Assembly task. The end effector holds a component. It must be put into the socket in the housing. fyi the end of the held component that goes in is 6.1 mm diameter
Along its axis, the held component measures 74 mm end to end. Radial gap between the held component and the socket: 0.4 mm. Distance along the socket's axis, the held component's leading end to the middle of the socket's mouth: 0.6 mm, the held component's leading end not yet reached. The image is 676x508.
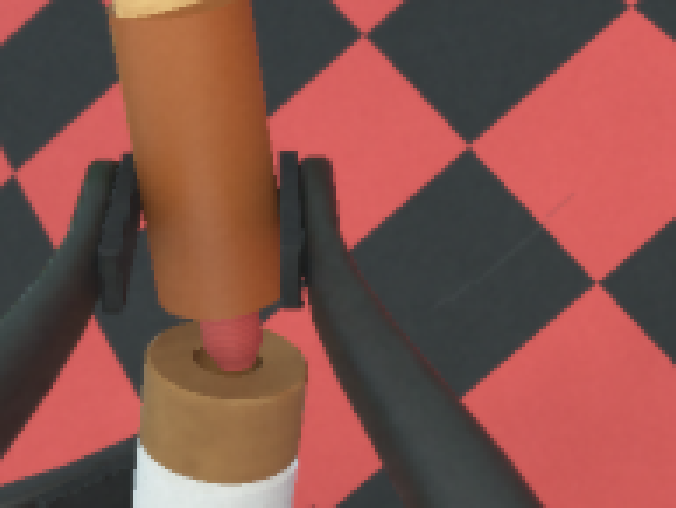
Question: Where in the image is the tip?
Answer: (236, 362)

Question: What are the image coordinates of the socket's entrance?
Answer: (227, 357)

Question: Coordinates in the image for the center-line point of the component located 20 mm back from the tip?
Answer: (207, 181)

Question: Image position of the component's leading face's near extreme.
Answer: (235, 371)

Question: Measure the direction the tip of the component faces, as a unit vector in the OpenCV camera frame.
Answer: [0.14, 0.94, 0.32]

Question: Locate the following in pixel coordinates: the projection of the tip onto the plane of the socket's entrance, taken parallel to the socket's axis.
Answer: (236, 367)

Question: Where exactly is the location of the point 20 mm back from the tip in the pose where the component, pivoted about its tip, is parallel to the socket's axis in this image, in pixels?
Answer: (255, 181)

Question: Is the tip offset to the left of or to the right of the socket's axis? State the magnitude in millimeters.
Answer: right, 1.0 mm

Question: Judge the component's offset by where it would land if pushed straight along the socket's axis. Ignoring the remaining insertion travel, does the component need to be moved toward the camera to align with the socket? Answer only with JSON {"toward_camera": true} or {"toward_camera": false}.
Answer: {"toward_camera": false}

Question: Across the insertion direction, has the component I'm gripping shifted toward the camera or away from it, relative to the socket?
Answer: It has shifted toward the camera.

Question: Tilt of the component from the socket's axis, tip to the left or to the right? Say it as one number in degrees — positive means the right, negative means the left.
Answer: +14

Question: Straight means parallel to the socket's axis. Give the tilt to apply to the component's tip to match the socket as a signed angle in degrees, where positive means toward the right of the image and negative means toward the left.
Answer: -14°
